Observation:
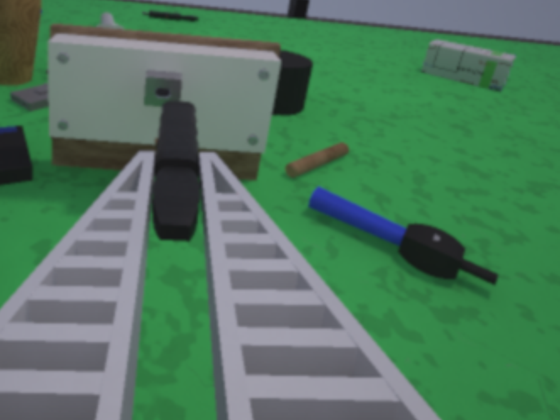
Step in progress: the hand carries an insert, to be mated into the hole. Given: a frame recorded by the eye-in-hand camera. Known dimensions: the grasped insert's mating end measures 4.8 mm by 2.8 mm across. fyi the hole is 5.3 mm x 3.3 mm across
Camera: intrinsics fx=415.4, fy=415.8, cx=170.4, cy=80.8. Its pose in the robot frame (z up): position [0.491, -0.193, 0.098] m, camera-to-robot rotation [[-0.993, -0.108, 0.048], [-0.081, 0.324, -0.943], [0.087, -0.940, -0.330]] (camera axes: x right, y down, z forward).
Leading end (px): [178, 104]
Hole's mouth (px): [162, 92]
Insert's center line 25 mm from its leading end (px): [177, 134]
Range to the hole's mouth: 14.6 cm
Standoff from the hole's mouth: 3.0 mm
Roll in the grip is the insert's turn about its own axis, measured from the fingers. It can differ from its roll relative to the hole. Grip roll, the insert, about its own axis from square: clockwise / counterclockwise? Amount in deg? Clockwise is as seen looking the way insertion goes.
Unclear from this view: somewhere between 7° clockwise and 25° counterclockwise. I'd look again from closer, or from another side.
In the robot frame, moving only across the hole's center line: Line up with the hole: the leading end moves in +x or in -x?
+x
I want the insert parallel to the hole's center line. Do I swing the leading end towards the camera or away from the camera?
Towards
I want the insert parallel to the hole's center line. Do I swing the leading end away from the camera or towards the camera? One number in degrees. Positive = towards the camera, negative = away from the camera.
+2
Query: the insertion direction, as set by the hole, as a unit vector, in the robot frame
[0.08, -1.00, 0.00]
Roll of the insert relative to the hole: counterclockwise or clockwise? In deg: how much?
Unclear from this view: somewhere between 18° clockwise and 13° counterclockwise. A closer look or another angle would help.
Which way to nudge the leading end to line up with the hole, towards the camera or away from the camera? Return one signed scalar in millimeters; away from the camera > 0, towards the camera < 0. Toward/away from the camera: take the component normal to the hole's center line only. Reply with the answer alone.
-3.1
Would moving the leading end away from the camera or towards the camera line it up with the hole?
Towards
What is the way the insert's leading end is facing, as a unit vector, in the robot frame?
[0.05, -1.00, -0.04]
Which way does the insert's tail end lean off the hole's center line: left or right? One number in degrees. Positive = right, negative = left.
-2
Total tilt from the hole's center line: 3°
